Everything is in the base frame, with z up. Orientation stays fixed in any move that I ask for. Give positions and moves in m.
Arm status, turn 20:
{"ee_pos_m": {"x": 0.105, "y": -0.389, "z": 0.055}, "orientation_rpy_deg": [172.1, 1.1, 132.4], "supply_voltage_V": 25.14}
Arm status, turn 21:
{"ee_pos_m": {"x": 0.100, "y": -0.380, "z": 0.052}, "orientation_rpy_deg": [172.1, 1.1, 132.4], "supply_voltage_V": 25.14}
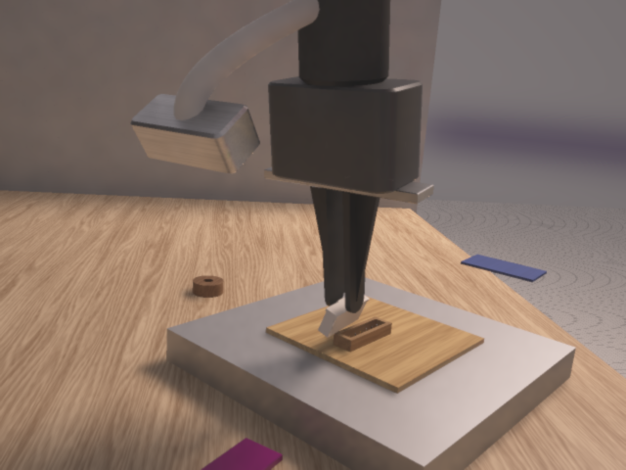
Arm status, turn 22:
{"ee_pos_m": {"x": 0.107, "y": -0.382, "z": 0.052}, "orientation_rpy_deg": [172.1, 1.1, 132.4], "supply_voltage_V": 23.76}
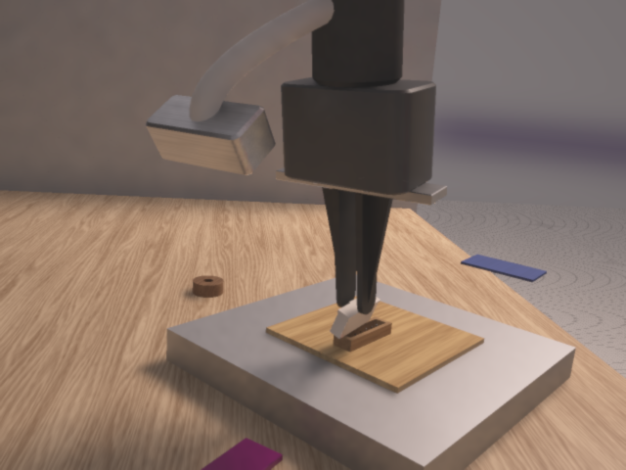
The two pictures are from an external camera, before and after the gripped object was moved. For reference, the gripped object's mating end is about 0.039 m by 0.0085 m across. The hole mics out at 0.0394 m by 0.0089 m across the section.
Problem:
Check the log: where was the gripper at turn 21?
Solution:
{"x": 0.100, "y": -0.380, "z": 0.052}
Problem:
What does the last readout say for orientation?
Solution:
[172.1, 1.1, 132.4]
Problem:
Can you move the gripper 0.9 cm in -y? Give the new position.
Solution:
{"x": 0.107, "y": -0.391, "z": 0.052}
